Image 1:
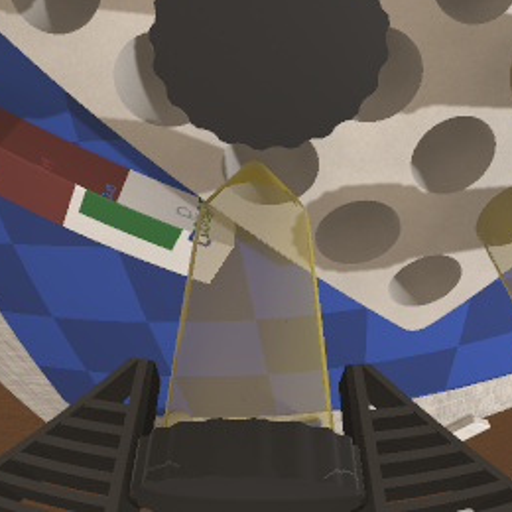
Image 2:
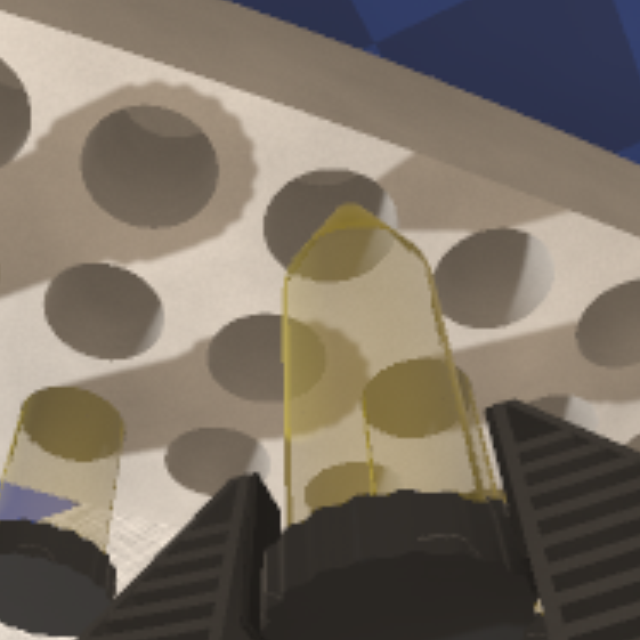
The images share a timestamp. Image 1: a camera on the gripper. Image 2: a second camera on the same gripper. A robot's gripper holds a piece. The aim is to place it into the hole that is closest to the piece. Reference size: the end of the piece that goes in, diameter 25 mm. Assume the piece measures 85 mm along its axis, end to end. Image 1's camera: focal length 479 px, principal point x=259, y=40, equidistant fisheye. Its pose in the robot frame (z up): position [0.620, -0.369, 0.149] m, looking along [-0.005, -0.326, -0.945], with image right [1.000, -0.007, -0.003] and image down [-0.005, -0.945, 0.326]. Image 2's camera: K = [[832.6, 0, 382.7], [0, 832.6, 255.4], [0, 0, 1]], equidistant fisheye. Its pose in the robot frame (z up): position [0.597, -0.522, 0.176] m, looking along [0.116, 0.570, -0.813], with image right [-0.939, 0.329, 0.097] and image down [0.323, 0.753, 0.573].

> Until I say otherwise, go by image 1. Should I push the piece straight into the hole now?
Not yet. Shift the piece 4.2 mm to the right and 0.9 mm toward the viewer. Then guide it straight in.
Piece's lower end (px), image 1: x=254, y=170
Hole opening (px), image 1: x=270, y=167
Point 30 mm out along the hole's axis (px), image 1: x=272, y=246
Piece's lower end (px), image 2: x=349, y=217
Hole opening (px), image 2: x=330, y=227
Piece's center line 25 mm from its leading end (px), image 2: x=359, y=299
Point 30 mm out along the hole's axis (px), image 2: x=339, y=330
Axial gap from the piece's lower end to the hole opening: 0.1 mm
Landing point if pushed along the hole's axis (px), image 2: x=349, y=216
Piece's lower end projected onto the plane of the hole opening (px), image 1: x=254, y=170
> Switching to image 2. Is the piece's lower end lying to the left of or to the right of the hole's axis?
Right
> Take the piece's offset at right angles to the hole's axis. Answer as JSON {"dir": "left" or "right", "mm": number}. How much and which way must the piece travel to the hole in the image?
{"dir": "left", "mm": 3.8}
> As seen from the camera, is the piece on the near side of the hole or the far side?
near
